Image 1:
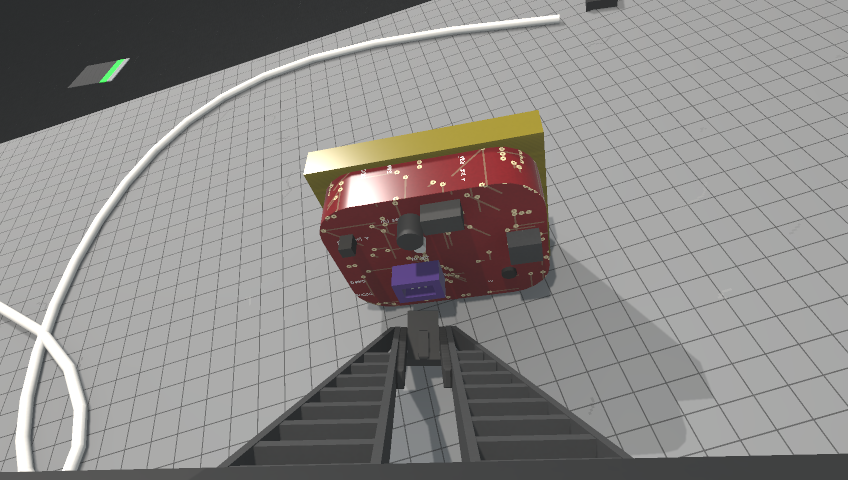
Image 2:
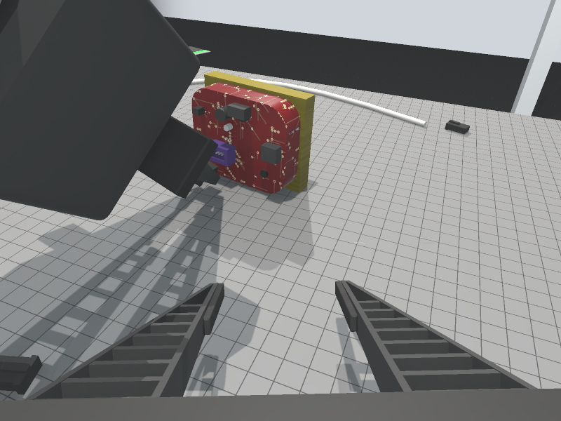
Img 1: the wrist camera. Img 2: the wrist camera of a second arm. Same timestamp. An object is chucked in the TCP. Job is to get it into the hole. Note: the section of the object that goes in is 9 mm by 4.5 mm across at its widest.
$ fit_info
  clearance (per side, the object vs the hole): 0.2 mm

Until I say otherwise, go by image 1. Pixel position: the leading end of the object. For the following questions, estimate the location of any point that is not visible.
(422, 313)
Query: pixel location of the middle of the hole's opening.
(418, 291)
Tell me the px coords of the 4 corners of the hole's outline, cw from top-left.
(401, 289), (432, 285), (436, 294), (405, 298)
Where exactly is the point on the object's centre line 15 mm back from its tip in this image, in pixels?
(423, 362)
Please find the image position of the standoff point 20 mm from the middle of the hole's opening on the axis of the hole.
(418, 353)
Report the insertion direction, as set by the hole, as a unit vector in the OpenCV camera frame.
[0.00, -0.77, 0.63]
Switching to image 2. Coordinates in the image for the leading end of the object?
(211, 165)
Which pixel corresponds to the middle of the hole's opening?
(217, 155)
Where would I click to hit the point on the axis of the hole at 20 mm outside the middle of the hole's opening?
(191, 168)
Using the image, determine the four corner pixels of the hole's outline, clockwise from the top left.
(210, 148), (223, 153), (224, 161), (210, 156)
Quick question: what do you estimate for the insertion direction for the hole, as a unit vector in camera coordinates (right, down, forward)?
[0.55, -0.45, 0.71]
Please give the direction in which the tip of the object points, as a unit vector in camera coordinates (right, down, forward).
[0.55, -0.51, 0.66]
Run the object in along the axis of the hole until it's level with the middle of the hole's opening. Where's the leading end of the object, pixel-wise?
(217, 162)
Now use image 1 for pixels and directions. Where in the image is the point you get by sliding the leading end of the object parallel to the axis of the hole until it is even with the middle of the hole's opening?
(422, 299)
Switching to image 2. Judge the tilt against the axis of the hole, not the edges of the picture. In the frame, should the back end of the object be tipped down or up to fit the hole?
up
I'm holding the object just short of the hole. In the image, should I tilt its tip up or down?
Down
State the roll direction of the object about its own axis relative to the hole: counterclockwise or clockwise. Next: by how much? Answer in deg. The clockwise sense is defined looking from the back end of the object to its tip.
Clockwise, 14°
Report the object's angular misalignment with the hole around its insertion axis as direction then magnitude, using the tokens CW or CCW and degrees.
CW 14
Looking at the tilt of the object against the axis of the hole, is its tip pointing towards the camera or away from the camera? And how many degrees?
Towards, 3°
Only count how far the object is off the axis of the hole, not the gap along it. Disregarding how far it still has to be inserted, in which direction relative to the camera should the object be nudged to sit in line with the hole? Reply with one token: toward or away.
toward
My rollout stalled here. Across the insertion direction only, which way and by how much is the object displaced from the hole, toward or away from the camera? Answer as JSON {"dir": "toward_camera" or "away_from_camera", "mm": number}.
{"dir": "away_from_camera", "mm": 2}
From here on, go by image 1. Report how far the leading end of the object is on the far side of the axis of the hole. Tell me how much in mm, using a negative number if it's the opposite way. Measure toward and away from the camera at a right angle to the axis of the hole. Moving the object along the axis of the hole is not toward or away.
4
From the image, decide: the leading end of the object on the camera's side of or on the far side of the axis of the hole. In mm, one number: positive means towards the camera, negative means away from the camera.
-4
